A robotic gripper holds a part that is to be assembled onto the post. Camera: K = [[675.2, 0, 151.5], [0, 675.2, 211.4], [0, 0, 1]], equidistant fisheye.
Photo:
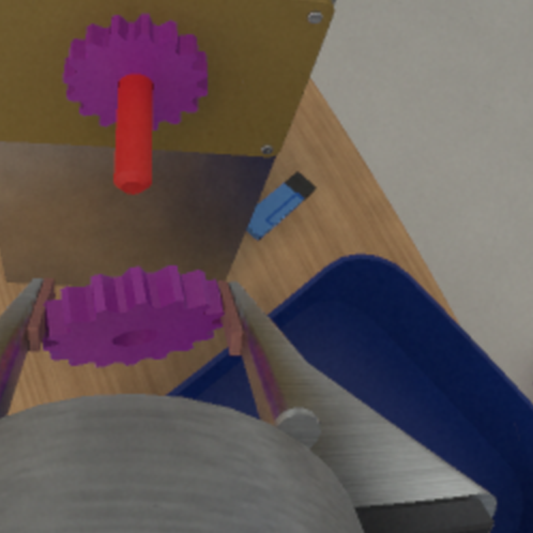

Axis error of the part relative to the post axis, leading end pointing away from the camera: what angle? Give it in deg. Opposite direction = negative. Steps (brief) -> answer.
If it were straight, the part would be seen about 66° from end-on
It's seen about 69° from end-on
Its back end leans 69 - 66 = 3° further from the camera, so its leading end points nearer to the camera
Final answer: -3
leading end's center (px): (129, 305)
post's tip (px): (132, 187)
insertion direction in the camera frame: [0.01, -0.85, 0.53]
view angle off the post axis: 56°
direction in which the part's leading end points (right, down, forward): [-0.17, -0.86, 0.48]
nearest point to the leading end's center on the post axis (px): (129, 307)
